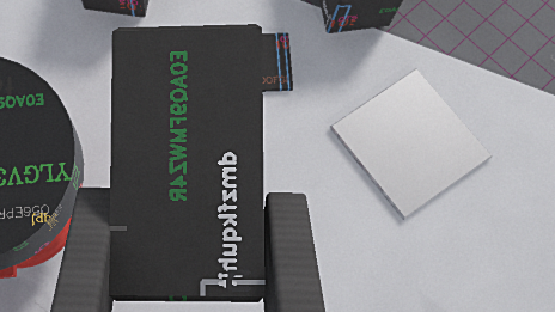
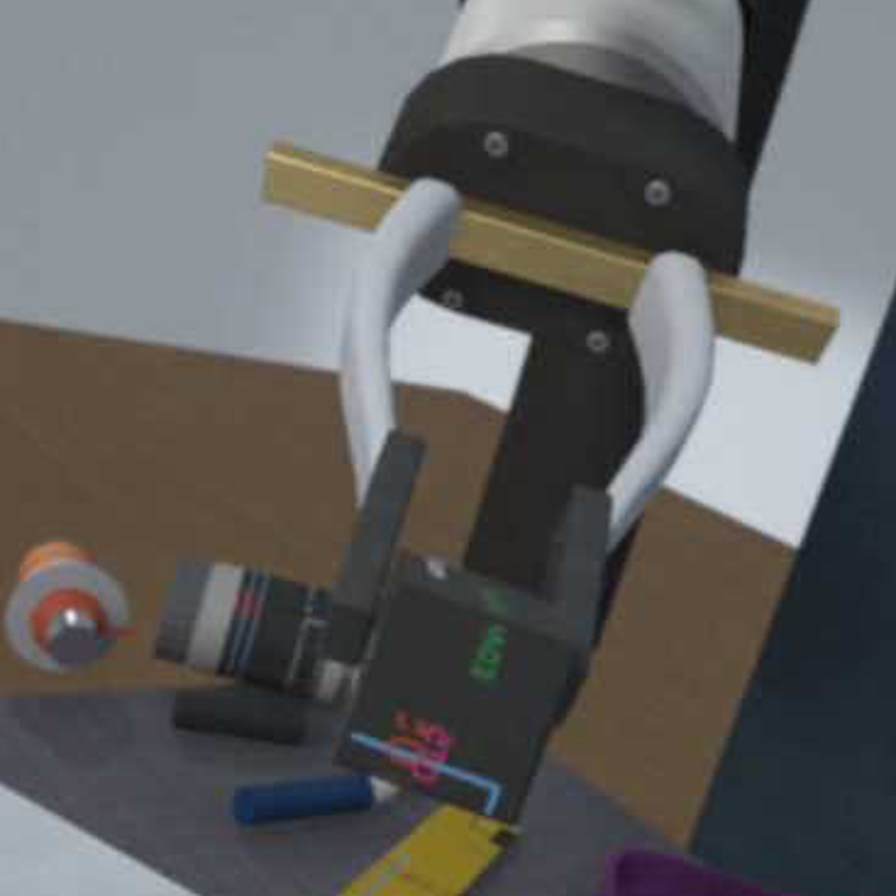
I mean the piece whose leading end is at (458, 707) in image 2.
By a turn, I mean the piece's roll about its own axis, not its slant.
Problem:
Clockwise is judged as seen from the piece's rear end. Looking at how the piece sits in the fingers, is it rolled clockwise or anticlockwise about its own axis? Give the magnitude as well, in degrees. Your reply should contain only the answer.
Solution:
anticlockwise, 4°
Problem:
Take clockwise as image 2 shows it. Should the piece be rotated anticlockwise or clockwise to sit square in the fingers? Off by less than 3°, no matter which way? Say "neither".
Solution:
anticlockwise
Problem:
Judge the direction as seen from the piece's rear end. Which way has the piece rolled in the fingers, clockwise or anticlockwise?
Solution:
anticlockwise
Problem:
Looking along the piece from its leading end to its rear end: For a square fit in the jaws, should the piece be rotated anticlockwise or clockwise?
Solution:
anticlockwise
